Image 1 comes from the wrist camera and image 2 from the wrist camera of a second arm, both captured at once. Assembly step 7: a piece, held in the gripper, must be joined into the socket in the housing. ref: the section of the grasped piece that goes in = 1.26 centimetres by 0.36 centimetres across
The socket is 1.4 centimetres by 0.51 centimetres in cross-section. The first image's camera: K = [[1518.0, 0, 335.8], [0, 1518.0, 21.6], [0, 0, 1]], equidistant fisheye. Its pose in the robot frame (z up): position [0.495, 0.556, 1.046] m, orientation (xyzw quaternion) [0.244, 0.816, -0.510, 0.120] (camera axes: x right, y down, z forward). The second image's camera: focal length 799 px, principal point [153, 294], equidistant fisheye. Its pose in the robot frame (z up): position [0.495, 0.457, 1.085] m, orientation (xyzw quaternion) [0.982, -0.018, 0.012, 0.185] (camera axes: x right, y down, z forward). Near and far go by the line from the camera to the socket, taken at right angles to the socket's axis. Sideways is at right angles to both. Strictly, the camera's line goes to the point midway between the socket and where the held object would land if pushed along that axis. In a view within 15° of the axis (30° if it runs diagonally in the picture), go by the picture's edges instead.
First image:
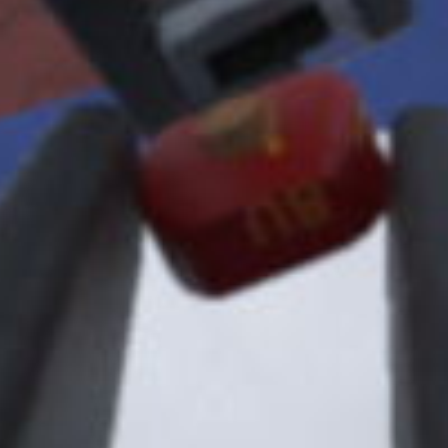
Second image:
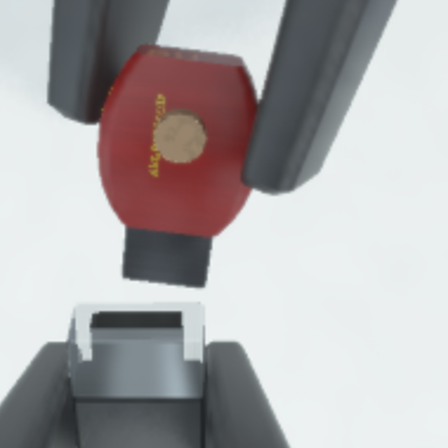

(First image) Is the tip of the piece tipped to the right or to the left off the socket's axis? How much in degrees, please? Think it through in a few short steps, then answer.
Tip at [250, 94]
30 mm back along its center line: [267, 219]
If it were straight, that would be at [305, 198]
The difference has a component of 44.1 px to the left
At about 11.73 px/mm, that's 44.1 / 11.73 = 3.8 mm
Its back end leans asin(3.8 / 30) = 7° that way, so its tip points to the right
Final answer: right, 7°
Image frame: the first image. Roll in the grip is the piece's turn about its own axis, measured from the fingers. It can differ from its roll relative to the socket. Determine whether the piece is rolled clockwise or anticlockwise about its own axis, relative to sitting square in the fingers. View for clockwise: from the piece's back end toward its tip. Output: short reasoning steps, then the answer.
Across its tip, its midline runs from [197, 116] to [303, 72]
Square in the fingers, that would run from [192, 96] to [307, 92]
So it's rolled about 22° anticlockwise
Final answer: anticlockwise
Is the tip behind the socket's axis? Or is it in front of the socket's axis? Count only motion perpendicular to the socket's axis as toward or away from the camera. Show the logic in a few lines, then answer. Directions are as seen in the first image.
The first image: tip at [250, 94], socket at [269, 47]
The second image: tip at [163, 278], socket at [136, 320]
Let g be the gap along the axis, d the offset away from the first image's camera, and s the offset to the right in the first image
s ≈ -4.2 mm
In the first image it looks 3.1 mm out along the axis: 0.31 g + 0.95 d + 0.04 s = 3.1
In the second image it looks 6.0 mm out along the axis: 0.86 g + 0.52 d + 0.01 s = 6.0
Solving: g = 6.2 mm, d = 1.4 mm
Final answer: behind
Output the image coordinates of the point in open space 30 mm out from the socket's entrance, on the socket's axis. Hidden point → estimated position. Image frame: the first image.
[326, 136]
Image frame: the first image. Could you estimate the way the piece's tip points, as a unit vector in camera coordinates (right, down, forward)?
[-0.10, -0.31, 0.95]
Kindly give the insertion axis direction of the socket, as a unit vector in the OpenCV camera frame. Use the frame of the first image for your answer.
[-0.21, -0.25, 0.95]
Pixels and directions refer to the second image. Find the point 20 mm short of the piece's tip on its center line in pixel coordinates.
[179, 151]
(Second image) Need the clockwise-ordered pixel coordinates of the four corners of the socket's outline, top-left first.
[92, 311], [183, 311], [183, 328], [89, 329]
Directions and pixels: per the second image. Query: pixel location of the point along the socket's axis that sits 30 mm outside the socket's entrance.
[129, 129]
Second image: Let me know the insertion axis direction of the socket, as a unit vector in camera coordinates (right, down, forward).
[0.03, 0.87, 0.49]
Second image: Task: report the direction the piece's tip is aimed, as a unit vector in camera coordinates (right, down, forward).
[-0.10, 0.87, 0.49]
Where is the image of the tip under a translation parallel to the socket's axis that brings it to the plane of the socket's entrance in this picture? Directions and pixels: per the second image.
[164, 314]
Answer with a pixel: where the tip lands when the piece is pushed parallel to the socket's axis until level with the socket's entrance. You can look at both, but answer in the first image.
[241, 77]
